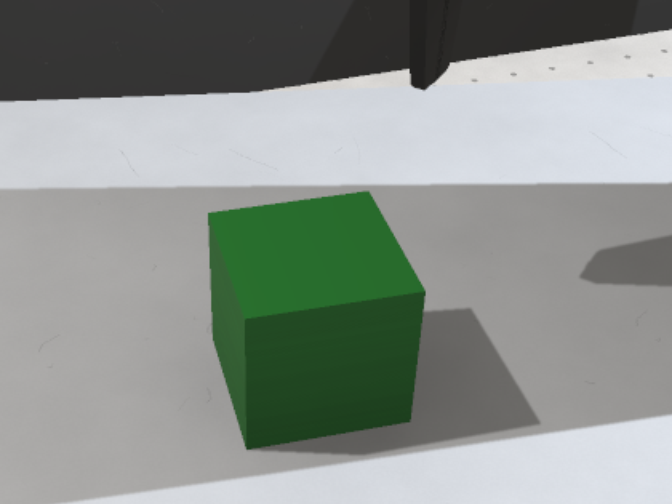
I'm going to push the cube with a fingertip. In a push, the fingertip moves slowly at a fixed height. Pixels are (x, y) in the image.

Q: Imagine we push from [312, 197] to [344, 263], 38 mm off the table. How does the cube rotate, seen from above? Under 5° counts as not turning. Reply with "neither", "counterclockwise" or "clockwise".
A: clockwise
